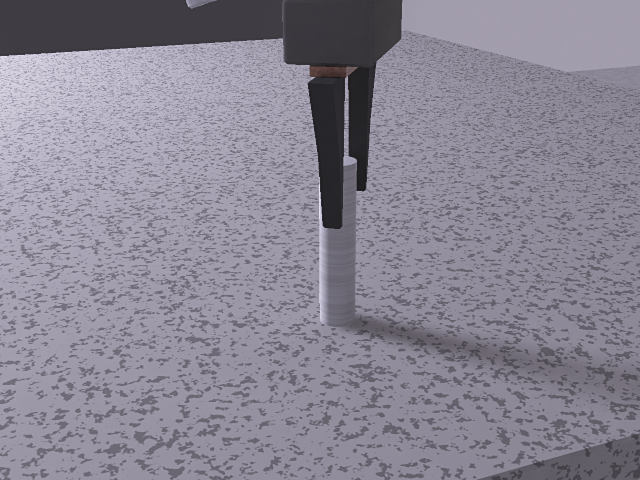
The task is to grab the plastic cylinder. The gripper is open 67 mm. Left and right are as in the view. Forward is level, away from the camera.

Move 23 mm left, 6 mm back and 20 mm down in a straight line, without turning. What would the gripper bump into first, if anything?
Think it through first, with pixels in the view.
Path of the gripper's tip: [345, 207] to [307, 242]
Height above the table: 86 mm to 66 mm
After 1 mm, a finger hits the plastic cylinder at [346, 156].
Answer: The plastic cylinder
